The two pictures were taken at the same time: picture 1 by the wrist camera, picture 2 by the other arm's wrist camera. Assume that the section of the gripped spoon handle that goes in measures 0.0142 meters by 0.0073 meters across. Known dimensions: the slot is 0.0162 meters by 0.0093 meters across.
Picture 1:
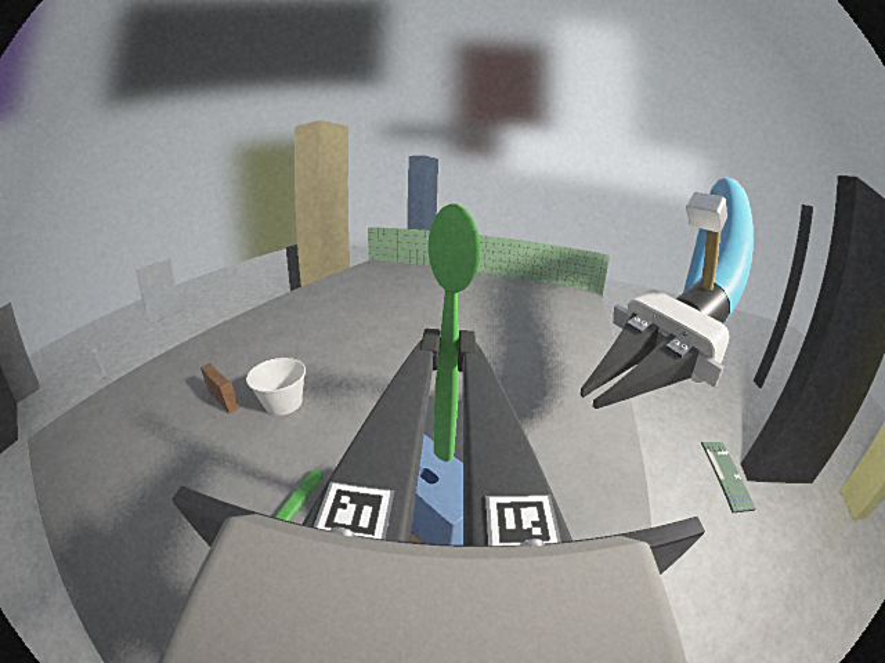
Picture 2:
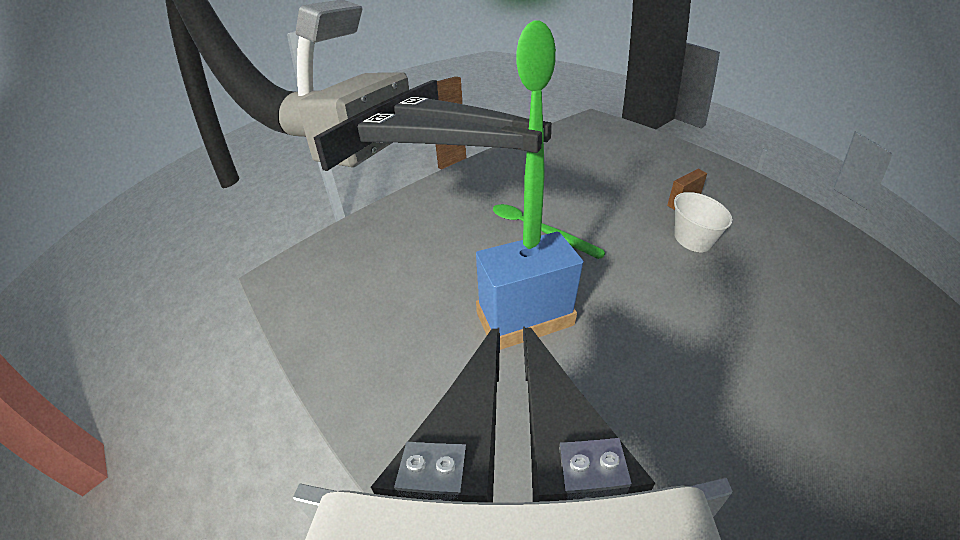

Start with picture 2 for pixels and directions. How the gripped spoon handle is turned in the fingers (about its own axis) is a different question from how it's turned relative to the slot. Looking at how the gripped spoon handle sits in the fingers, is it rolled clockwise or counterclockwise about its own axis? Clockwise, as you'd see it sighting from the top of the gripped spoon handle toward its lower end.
clockwise
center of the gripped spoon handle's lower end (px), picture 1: (443, 458)
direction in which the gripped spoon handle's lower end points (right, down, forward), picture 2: [0.05, 0.74, 0.67]
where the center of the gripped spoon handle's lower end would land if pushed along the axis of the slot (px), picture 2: (530, 260)
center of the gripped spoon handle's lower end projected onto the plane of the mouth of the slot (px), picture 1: (442, 471)
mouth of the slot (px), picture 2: (529, 251)
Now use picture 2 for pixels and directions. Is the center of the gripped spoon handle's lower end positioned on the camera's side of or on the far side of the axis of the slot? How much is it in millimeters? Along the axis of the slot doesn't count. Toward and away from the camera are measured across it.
camera's side, 10 mm
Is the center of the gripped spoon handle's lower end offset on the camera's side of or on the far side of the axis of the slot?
camera's side
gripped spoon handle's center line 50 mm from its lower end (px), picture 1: (446, 398)
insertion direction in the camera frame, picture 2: [0.04, 0.73, 0.68]
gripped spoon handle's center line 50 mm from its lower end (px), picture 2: (534, 185)
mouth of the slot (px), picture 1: (428, 475)
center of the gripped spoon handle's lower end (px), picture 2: (531, 246)
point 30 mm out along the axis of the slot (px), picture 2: (531, 220)
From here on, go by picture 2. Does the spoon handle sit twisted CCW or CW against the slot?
It sits twisted 13° CCW.
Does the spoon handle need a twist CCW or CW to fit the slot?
It needs a 13° twist CW.
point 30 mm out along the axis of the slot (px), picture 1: (428, 445)
